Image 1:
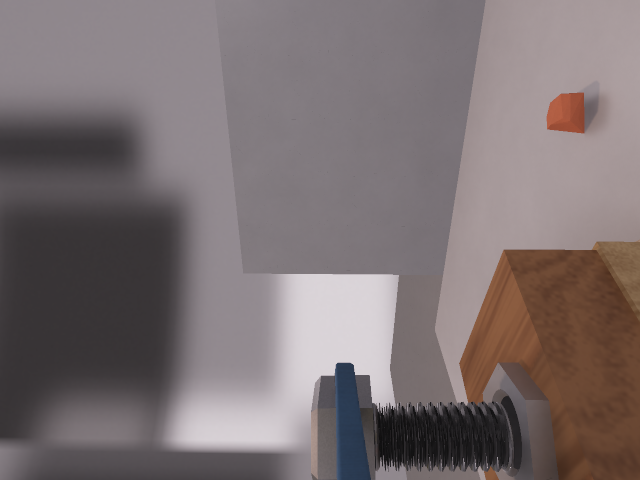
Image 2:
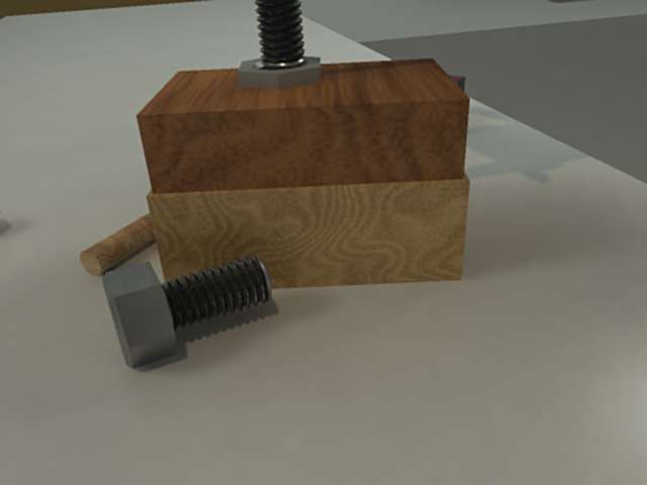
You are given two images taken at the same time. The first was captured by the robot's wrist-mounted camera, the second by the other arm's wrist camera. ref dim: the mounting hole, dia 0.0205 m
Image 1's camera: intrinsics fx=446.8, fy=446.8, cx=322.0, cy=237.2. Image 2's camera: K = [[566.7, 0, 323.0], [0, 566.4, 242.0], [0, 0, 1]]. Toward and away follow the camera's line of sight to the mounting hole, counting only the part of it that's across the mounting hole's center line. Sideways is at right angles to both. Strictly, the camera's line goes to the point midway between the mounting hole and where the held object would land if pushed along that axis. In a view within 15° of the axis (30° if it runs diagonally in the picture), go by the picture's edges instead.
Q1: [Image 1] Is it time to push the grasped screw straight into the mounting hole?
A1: No. Tilt the grasped screw's rear end 3 deg nearer to the camera, pivoting on its tip. Move the grasped screw 1.2 mm toward the top of the picture and 1.0 mm further from the camera. Then slide it straight in.

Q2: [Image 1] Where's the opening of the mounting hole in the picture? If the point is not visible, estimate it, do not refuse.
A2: [504, 431]

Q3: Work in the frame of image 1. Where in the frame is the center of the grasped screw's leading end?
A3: [504, 435]

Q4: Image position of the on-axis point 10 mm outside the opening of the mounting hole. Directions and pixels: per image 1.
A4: [471, 431]

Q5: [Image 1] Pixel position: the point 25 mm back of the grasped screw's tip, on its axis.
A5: [420, 435]

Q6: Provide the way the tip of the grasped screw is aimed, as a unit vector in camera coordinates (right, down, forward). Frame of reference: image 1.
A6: [1.00, -0.03, -0.06]

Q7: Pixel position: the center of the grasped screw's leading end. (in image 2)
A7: [283, 61]

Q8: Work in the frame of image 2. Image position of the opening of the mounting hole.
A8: [280, 63]

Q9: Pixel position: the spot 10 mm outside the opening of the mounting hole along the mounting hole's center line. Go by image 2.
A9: [278, 39]

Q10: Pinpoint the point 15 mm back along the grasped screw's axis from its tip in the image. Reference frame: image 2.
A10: [280, 25]

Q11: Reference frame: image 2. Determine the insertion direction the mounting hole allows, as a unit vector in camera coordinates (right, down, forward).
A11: [0.05, 0.87, 0.48]

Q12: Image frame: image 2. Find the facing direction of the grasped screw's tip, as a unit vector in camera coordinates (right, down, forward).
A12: [0.05, 0.84, 0.54]

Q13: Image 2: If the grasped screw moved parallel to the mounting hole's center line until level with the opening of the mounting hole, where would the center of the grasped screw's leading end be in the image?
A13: [283, 63]

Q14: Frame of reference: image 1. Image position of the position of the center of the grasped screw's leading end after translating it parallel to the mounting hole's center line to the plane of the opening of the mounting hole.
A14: [506, 435]

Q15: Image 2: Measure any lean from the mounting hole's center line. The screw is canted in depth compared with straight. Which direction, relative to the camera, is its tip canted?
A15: Away from the camera

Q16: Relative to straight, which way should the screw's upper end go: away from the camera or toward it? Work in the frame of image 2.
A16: Its upper end should go away from the camera.
